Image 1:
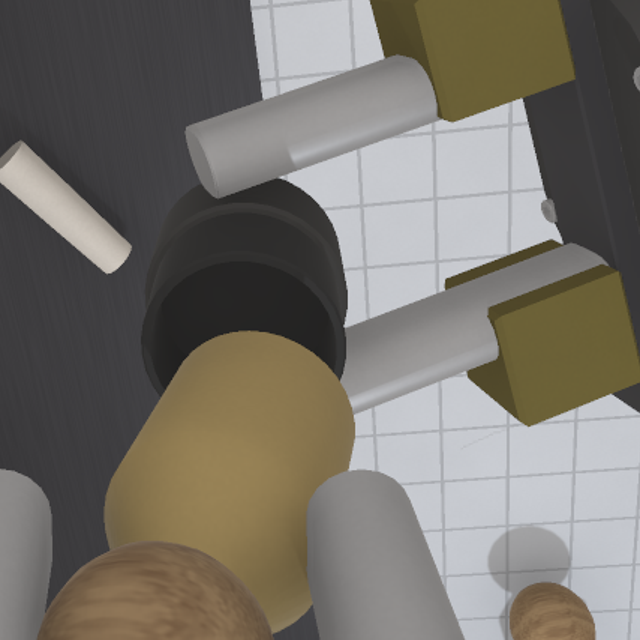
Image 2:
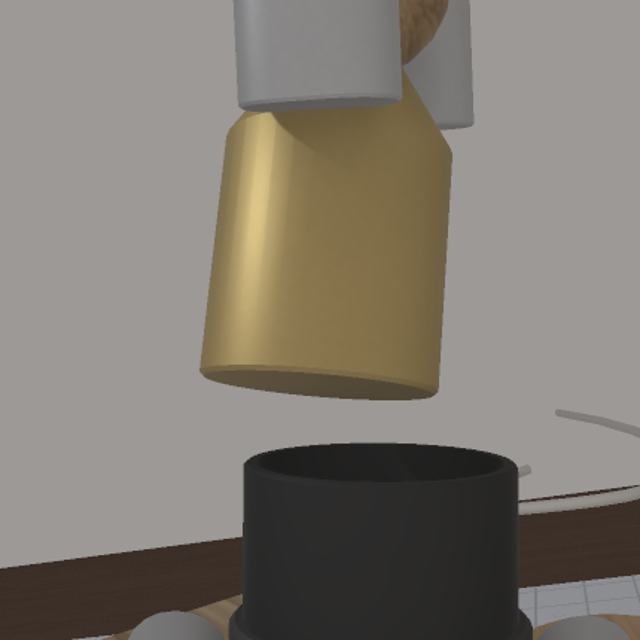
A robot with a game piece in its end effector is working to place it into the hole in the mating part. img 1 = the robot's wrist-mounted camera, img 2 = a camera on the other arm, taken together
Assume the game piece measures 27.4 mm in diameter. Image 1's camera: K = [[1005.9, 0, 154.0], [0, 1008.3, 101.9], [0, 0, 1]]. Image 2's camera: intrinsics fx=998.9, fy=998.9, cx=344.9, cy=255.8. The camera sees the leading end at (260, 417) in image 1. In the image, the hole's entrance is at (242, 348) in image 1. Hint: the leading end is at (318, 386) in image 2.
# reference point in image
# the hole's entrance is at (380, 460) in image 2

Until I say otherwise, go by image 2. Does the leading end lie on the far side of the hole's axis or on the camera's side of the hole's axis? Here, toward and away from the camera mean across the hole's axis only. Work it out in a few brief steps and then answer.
Image 2: leading end at (318, 386), hole at (380, 460)
Image 1: leading end at (260, 417), hole at (242, 348)
Let g be the gap along the axis, d the offset away from image 2's camera, and s the offset to the right in image 2
s ≈ -7.1 mm
In image 2 it looks 8.3 mm out along the axis: 0.99 g + 0.15 d = 8.3
In image 1 it looks 3.1 mm across the axis (right is positive): -0.95 d - 0.33 s = 3.1
Solving: g = 8.5 mm, d = -0.8 mm
Answer: Camera's side
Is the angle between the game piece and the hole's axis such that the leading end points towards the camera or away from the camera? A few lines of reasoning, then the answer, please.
If it were straight, the game piece would be seen about 86° from end-on
It's seen about 96° from end-on
Its tail end leans 96 - 86 = 10° away from the camera, so its leading end points towards the camera
Answer: Towards
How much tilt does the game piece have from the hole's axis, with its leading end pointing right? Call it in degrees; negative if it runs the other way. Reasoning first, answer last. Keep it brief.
Leading end at (318, 386)
30 mm back along its center line: (340, 139)
If it were straight, that would be at (320, 127)
The difference has a component of 19.3 px right
At about 8.41 px/mm, that's 19.3 / 8.41 = 2.3 mm
Its tail end leans asin(2.3 / 30) = 4° that way, so its leading end points left
Answer: -4
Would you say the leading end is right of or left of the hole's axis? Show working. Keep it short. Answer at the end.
Leading end at (318, 386), hole at (380, 460)
Gap along the axis ≈ 8.5 mm
Pushed straight in, it lands at (318, 461)
Its miss has a component of 61.5 px left
Scale that way ≈ 8.73 px/mm
Offset = 61.5 / 8.73 = 7.0 mm
Answer: Left
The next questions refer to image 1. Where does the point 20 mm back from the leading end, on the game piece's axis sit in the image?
(228, 496)
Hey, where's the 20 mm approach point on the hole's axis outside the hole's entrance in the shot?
(238, 419)
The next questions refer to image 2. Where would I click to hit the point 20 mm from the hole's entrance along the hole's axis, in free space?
(380, 286)
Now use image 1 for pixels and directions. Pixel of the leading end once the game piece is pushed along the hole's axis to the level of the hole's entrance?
(260, 388)
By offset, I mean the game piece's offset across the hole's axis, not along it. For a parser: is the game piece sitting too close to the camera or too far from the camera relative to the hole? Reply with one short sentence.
It is too far from the camera.
